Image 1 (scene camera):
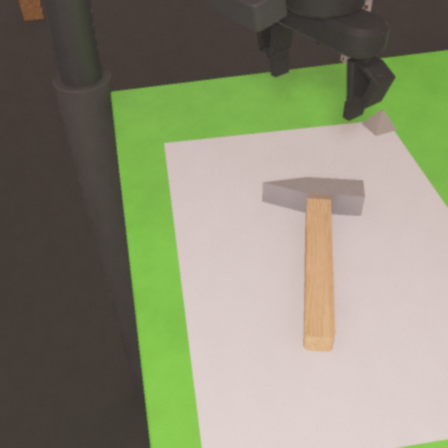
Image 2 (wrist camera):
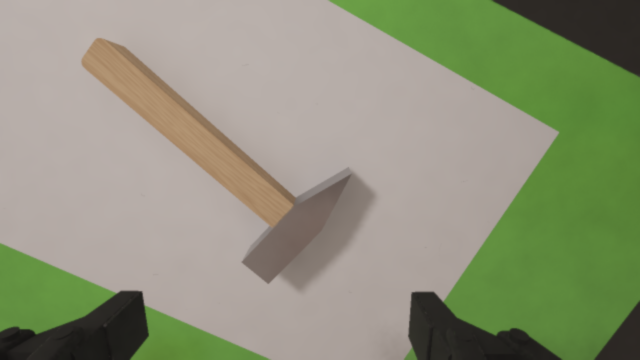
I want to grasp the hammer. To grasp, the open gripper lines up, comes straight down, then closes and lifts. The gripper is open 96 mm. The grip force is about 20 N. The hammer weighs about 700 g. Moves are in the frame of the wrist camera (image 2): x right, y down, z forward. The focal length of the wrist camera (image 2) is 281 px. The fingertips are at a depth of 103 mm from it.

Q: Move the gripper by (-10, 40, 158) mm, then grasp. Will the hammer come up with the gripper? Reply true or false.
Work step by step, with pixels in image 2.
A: Open fingertips: (240, 275) and (343, 275)
Their height above the table: 6 mm
Way in: clear.
The fingers overlap it by 23 mm from their tips.
They only catch its edge, so the first finger pushes it aside.
Answer: false
